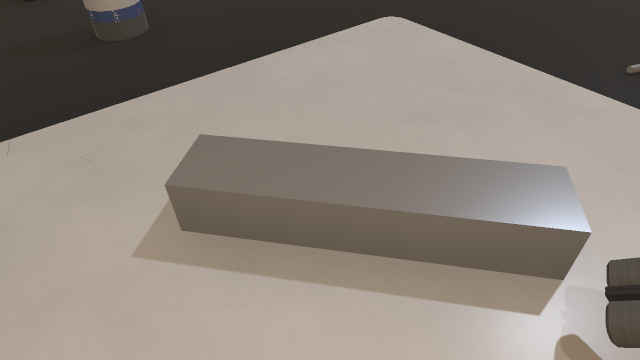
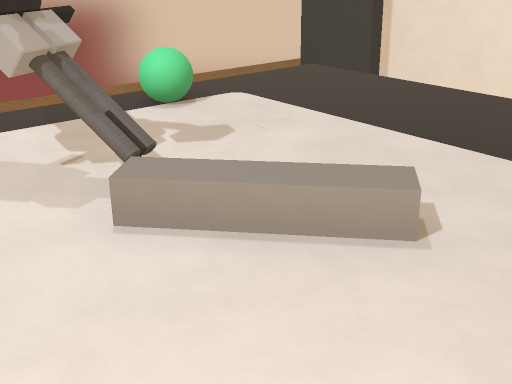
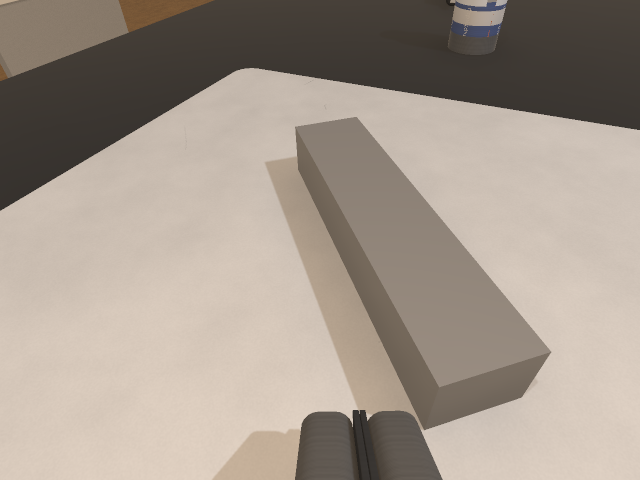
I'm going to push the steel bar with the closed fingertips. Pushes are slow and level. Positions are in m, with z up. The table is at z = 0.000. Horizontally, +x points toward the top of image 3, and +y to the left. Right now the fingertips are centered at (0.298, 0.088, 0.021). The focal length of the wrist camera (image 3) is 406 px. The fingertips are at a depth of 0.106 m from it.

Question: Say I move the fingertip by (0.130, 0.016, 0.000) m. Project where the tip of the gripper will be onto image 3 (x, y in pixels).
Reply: (307, 161)

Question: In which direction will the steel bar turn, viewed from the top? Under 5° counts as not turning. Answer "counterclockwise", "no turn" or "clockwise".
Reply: no turn
